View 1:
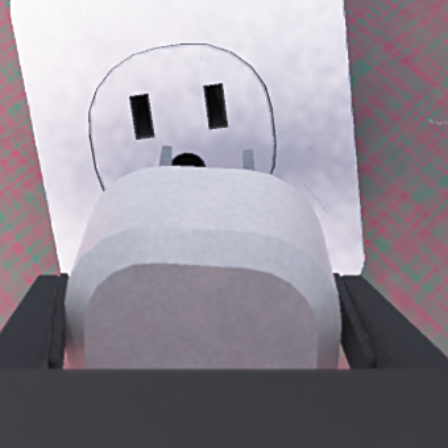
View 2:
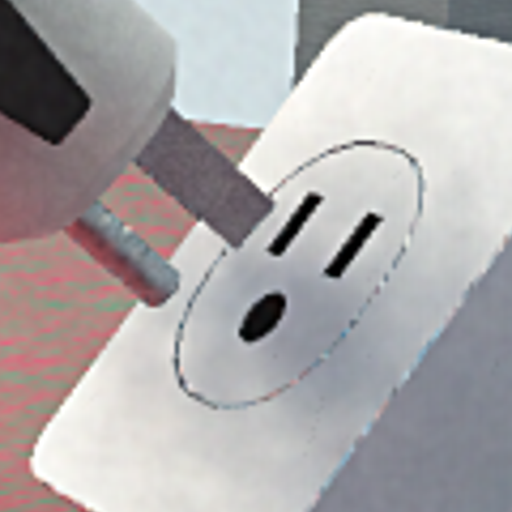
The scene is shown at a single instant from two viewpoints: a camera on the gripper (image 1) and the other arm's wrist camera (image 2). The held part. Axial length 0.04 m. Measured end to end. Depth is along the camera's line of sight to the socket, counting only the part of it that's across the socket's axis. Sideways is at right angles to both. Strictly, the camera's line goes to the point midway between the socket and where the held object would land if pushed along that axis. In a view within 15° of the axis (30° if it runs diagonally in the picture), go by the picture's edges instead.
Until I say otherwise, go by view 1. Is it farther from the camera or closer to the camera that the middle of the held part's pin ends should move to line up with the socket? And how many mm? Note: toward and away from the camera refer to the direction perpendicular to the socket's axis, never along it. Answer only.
4.9 mm closer

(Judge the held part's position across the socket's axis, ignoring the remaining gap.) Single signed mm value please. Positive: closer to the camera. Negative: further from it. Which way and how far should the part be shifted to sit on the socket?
4.9

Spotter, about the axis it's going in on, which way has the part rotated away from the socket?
Clockwise

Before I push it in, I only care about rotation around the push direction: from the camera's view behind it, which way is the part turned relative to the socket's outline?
Clockwise

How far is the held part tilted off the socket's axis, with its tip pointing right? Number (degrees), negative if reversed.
6

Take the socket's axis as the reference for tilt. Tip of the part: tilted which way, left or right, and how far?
6° to the right

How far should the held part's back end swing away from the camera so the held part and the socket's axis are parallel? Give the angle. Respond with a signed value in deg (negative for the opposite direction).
2

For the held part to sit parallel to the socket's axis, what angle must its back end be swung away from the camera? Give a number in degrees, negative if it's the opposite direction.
2

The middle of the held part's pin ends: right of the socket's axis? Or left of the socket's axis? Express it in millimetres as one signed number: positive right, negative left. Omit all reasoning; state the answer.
2.2

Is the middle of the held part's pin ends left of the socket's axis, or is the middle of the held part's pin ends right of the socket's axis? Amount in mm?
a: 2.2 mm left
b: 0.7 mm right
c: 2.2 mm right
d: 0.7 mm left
c
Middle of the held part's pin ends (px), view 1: (206, 194)
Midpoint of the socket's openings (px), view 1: (182, 139)
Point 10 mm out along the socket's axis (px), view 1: (186, 164)
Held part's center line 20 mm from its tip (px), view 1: (203, 259)
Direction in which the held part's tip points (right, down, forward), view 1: [0.11, -0.25, 0.96]
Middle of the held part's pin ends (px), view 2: (204, 250)
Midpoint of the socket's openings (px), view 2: (295, 273)
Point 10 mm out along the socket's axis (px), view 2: (233, 219)
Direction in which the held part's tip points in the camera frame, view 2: [0.72, 0.58, 0.39]
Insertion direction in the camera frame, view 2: [0.70, 0.52, 0.49]
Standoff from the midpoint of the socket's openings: 11.9 mm
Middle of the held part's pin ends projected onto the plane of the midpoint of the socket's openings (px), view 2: (279, 314)
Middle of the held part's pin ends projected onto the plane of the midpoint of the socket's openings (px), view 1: (200, 162)

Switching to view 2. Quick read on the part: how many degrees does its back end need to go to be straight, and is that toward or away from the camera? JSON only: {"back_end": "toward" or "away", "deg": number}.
{"back_end": "toward", "deg": 6}

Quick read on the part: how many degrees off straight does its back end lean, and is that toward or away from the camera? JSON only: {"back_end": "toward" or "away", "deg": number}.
{"back_end": "away", "deg": 6}

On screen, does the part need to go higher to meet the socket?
Yes

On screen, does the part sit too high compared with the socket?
No
